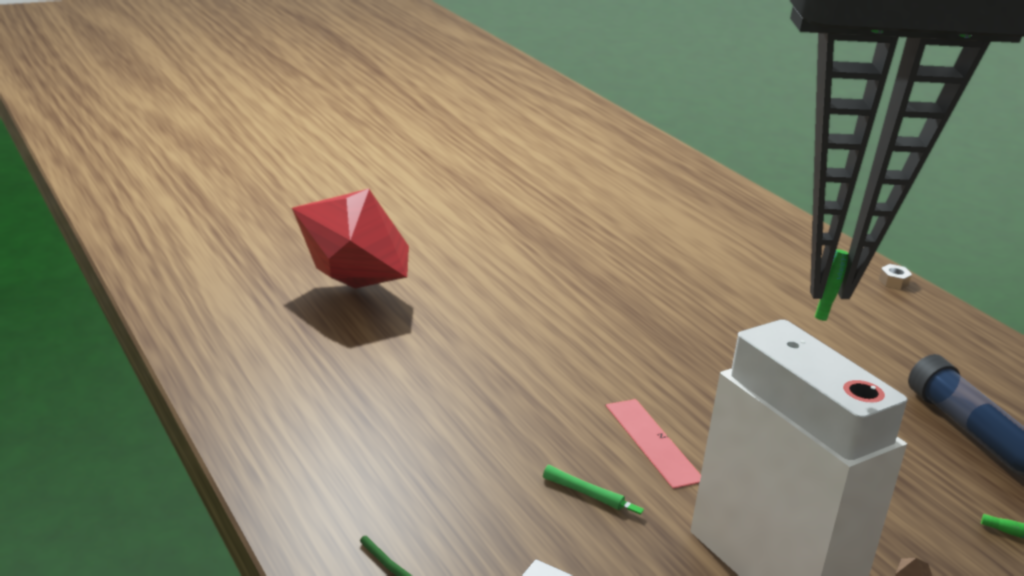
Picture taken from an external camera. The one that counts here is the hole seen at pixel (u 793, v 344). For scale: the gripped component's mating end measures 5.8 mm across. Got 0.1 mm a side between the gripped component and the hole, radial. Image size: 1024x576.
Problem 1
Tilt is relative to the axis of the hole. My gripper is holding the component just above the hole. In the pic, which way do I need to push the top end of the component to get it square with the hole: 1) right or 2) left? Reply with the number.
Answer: 2

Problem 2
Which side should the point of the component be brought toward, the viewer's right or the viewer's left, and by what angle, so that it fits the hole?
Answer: The viewer's right, 5°

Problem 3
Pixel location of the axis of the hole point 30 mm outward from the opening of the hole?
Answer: (805, 288)

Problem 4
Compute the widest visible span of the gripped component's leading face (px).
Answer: 13 px

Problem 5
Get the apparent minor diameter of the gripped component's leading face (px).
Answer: 4 px

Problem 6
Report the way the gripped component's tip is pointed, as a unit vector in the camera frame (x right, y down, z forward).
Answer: [-0.20, 0.92, 0.35]

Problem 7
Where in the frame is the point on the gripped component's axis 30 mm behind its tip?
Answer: (840, 256)

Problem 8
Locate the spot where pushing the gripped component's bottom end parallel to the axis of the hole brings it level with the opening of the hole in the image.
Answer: (810, 364)

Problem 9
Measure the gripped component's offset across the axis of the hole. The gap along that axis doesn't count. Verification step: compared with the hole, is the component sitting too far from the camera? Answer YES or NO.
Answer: NO

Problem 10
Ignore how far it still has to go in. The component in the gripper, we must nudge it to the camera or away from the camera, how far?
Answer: Away from the camera, 15 mm.

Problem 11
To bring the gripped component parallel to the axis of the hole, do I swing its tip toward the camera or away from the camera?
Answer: away

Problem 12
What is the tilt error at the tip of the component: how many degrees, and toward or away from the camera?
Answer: 9° toward the camera

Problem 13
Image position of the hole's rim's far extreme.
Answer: (794, 341)

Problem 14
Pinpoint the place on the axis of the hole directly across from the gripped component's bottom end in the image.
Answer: (803, 299)

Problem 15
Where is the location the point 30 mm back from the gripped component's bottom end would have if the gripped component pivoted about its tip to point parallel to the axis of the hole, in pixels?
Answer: (834, 258)

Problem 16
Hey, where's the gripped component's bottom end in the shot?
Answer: (820, 318)

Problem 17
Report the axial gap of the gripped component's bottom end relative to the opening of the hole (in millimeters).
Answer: 24 mm

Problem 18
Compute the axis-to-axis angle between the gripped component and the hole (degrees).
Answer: 11°

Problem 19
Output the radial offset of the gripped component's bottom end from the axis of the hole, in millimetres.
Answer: 17 mm
